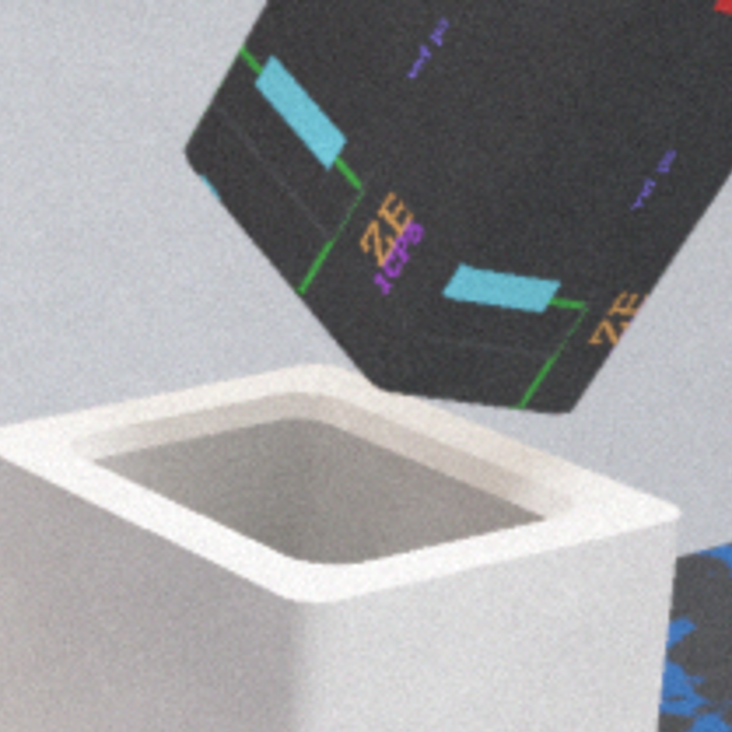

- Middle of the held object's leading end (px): (372, 285)
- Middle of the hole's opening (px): (315, 474)
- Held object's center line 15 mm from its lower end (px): (454, 150)
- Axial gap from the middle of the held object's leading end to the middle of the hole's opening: 17.4 mm
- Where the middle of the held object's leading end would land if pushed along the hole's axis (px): (360, 462)
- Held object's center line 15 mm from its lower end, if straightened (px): (382, 126)

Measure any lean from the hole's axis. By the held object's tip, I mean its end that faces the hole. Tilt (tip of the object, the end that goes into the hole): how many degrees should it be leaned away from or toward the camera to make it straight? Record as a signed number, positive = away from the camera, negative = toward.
-8°

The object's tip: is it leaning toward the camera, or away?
away

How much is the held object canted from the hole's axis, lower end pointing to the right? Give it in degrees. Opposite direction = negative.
-27

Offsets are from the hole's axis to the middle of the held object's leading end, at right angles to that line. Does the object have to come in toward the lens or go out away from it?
in
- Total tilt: 28°
